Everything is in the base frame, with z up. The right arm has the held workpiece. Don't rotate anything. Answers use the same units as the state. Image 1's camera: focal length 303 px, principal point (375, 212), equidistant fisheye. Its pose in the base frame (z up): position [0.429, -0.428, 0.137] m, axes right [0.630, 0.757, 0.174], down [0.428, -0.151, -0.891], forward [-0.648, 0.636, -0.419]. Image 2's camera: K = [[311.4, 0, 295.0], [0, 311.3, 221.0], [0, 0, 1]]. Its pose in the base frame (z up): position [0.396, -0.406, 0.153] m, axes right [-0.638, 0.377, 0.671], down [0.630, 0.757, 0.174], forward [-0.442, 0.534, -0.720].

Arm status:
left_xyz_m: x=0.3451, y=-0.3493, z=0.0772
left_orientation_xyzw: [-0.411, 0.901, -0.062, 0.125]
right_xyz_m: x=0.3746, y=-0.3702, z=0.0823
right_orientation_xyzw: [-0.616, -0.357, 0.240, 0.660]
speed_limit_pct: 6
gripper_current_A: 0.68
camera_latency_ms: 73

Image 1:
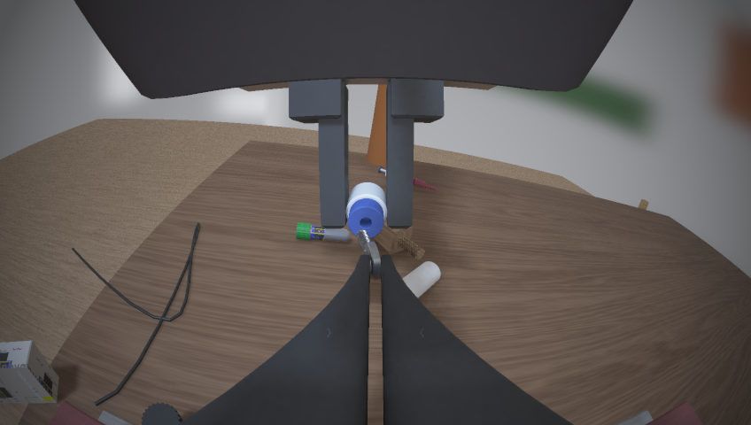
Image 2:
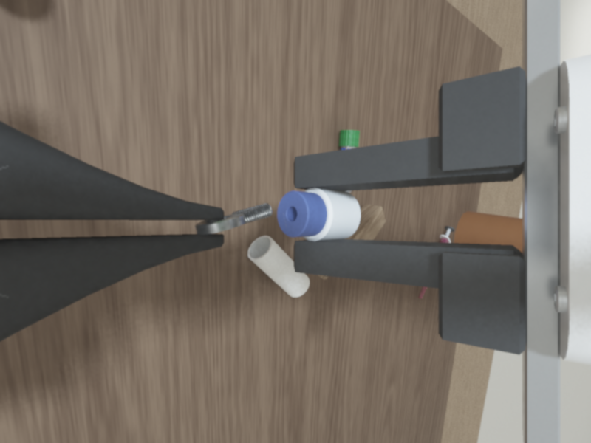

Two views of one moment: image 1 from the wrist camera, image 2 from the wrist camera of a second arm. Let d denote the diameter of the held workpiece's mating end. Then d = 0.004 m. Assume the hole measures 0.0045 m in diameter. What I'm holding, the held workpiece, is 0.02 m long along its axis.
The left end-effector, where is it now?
x=0.3451, y=-0.3493, z=0.0772
